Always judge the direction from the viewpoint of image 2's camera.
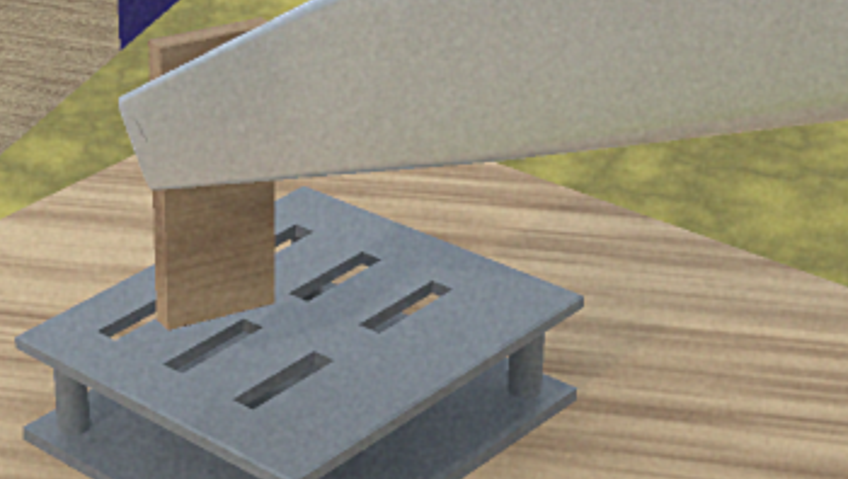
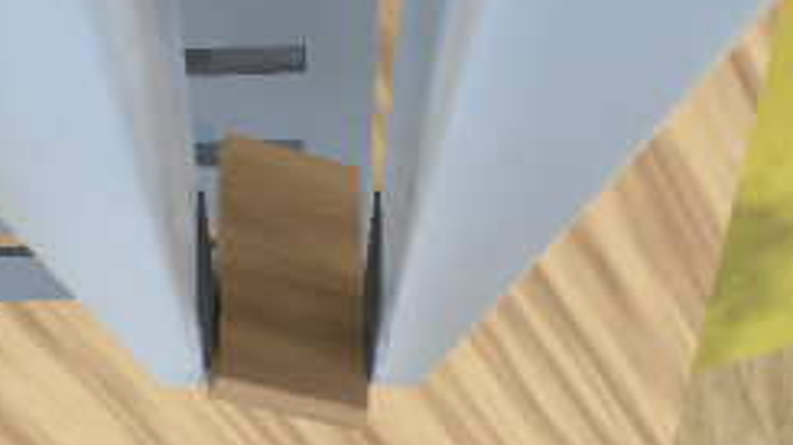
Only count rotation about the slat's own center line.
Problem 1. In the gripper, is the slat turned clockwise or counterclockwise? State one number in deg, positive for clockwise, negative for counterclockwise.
+18
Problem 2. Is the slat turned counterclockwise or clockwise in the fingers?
clockwise
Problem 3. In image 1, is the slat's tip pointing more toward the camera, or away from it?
away
